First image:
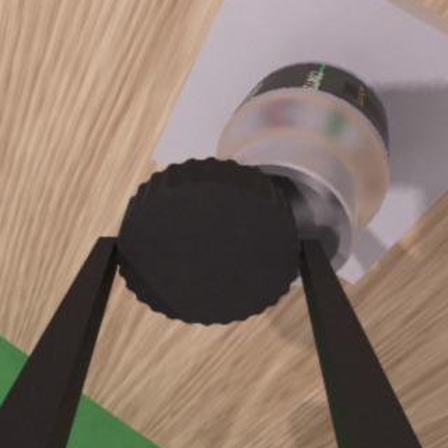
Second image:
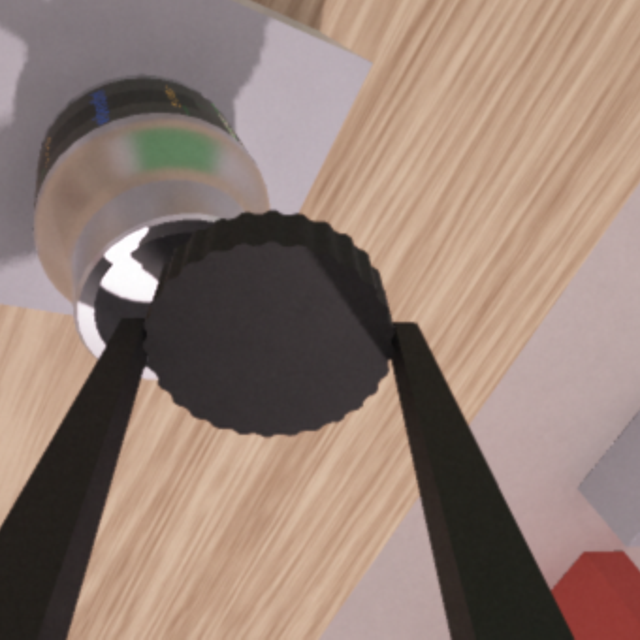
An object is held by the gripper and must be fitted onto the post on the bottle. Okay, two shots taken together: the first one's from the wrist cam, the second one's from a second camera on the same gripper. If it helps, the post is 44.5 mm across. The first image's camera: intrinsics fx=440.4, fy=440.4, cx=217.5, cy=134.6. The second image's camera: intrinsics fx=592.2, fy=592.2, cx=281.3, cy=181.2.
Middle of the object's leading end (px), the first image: x=209, y=231
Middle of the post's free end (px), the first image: x=276, y=228
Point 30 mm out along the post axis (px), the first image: x=249, y=303
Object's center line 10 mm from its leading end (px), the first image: x=208, y=255
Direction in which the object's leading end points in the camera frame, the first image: [0.01, -0.45, 0.90]
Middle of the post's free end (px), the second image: x=180, y=304
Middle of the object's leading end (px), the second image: x=270, y=311
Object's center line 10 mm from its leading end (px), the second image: x=269, y=342
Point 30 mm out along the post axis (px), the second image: x=209, y=407
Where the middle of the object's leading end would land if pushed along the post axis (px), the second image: x=259, y=288
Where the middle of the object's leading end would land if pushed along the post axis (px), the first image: x=218, y=216

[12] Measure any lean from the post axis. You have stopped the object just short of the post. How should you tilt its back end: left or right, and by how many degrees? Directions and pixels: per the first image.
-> Left, 18°

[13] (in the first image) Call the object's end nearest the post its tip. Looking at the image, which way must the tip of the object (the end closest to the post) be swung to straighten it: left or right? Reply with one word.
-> right

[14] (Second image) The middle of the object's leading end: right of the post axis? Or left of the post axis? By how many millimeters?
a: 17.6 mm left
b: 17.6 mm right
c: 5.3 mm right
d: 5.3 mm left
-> b

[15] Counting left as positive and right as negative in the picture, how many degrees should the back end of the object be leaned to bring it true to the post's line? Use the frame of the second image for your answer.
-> -18°

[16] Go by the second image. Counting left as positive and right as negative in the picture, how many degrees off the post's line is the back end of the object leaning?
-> 18°

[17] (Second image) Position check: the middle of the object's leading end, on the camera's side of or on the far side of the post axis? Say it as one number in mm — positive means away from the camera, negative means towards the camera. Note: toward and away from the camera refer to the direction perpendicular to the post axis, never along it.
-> 4.5
